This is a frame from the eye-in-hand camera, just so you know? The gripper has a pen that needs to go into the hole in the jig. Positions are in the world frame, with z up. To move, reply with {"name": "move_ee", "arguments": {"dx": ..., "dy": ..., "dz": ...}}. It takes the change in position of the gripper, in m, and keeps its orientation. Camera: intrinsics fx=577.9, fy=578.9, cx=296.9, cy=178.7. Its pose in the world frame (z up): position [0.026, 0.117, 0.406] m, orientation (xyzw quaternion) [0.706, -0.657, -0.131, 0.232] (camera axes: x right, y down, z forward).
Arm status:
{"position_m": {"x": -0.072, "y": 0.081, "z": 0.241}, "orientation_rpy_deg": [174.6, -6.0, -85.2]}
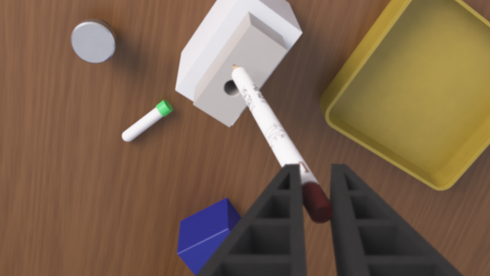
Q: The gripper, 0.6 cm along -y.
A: {"name": "move_ee", "arguments": {"dx": 0.000, "dy": -0.006, "dz": 0.000}}

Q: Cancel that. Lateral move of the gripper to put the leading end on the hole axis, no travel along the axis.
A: {"name": "move_ee", "arguments": {"dx": -0.016, "dy": 0.000, "dz": 0.000}}

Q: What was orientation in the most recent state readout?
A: [174.6, -6.0, -85.2]
